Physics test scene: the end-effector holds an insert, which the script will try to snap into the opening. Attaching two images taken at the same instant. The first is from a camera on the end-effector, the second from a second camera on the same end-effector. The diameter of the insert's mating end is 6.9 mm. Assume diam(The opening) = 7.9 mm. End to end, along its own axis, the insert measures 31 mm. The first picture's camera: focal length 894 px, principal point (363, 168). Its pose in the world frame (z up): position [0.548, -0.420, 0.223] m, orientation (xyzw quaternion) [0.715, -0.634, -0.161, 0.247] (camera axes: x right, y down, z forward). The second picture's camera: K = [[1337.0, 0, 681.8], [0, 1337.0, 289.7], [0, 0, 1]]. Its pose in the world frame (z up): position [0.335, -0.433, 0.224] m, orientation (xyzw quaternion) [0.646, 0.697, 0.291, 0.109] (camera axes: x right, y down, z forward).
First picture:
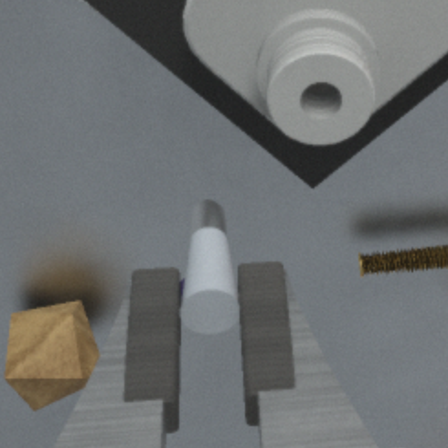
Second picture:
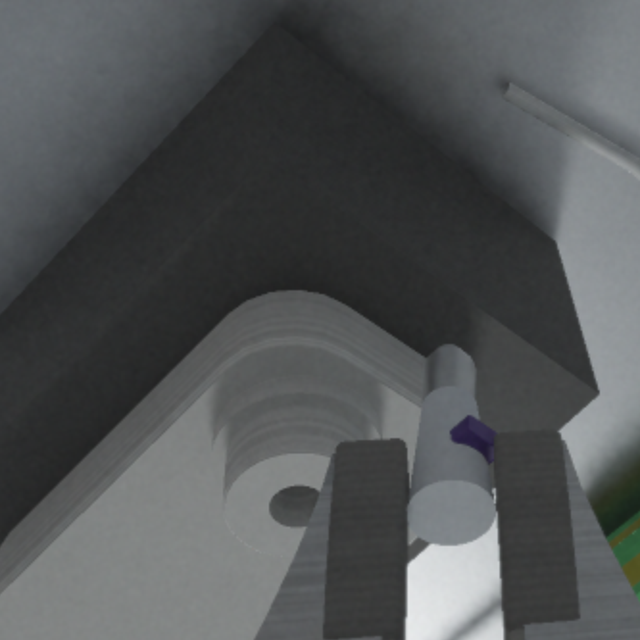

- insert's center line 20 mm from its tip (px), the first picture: (209, 271)
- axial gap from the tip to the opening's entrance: 0.3 mm

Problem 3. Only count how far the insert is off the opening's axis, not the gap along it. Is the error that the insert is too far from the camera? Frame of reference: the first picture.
Yes

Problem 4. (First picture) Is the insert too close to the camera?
No.
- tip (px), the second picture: (448, 354)
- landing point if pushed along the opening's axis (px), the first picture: (208, 205)
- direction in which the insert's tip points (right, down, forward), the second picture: [-0.15, -0.55, 0.82]

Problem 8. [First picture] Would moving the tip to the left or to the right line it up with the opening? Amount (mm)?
right, 21.2 mm

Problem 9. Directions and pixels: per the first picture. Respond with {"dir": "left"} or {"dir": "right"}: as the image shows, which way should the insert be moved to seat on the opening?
{"dir": "right"}

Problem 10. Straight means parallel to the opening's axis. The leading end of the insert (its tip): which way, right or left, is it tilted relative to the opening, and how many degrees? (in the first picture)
Left, 4°
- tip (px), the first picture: (208, 206)
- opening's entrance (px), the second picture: (298, 506)
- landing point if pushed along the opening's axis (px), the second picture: (448, 353)
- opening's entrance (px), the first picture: (321, 100)
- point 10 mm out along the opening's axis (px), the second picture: (297, 557)
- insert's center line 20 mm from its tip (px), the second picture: (450, 452)
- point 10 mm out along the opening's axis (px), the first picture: (323, 128)

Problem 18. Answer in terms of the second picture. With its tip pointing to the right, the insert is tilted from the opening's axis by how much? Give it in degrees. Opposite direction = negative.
4

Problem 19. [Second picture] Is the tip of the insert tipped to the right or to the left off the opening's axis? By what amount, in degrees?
right, 4°
